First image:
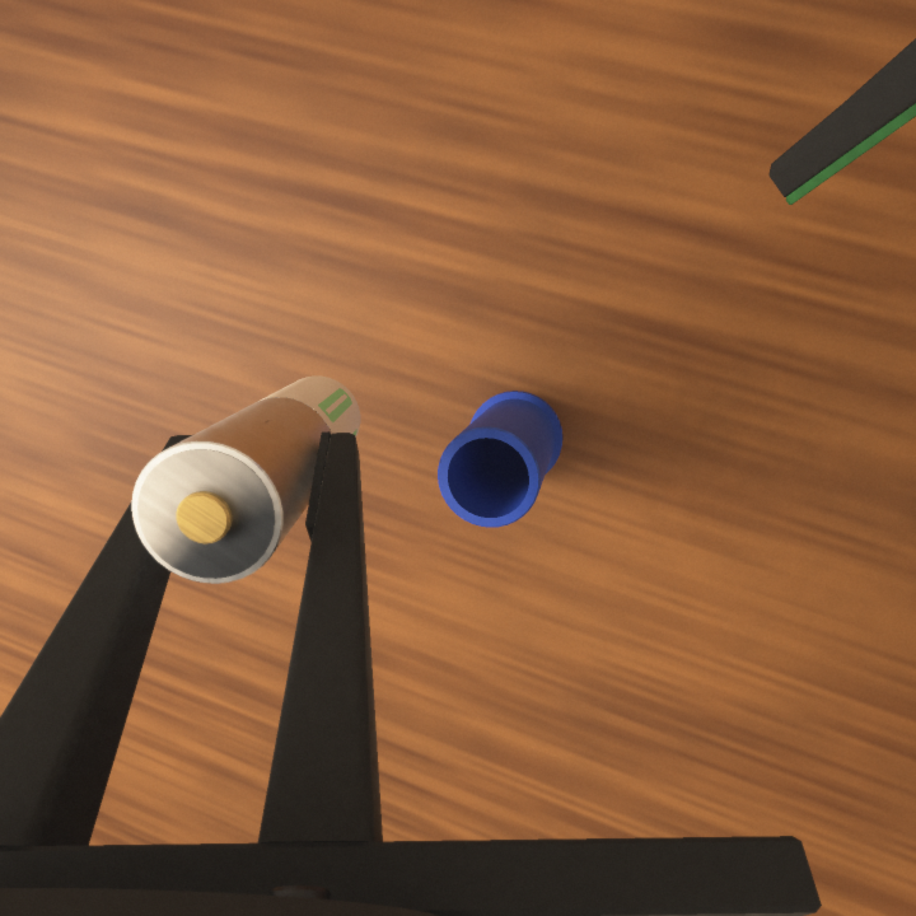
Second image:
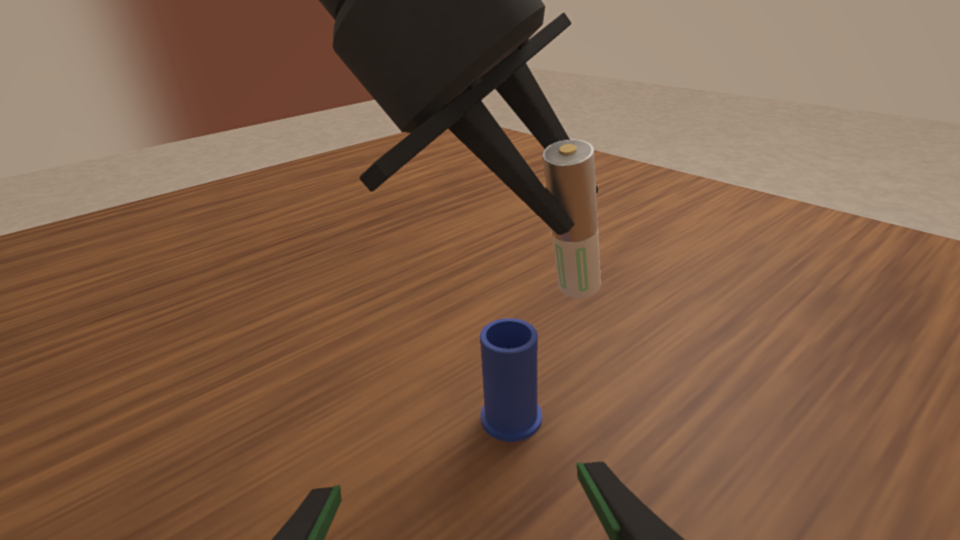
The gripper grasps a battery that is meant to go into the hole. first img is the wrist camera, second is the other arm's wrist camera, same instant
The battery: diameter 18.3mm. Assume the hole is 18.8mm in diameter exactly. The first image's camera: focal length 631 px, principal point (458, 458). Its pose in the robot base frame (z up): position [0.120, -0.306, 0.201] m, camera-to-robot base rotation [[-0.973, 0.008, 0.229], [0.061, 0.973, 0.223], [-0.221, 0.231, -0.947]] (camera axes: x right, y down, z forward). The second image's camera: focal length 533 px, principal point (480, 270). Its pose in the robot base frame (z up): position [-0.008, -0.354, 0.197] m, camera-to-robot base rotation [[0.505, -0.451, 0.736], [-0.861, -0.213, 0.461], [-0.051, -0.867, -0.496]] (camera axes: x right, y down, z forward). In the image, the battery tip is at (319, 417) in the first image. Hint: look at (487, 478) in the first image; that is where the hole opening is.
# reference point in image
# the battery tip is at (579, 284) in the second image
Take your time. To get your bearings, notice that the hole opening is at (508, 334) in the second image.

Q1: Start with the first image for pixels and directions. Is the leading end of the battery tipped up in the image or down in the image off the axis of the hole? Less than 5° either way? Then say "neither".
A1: neither
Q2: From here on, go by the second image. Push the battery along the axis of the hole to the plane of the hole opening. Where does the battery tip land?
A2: (578, 301)
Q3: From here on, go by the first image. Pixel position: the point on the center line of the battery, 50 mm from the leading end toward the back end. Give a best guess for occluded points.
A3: (246, 480)
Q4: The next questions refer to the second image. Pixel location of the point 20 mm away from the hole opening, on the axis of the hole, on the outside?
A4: (507, 293)
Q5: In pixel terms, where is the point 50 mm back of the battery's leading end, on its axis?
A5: (570, 186)
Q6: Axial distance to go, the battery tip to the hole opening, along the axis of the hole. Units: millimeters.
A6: 9 mm
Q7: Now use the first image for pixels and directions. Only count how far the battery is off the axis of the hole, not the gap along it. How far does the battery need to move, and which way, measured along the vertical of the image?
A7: 14 mm toward the bottom
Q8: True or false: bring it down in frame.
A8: True
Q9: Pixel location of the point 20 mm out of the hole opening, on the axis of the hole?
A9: (469, 505)
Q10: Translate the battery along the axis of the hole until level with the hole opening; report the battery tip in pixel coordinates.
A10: (335, 410)
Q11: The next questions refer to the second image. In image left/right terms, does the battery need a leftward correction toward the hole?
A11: Yes
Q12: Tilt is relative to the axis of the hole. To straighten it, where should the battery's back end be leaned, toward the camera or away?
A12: It should be leaned away from the camera.
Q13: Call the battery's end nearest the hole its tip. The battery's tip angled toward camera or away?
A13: away
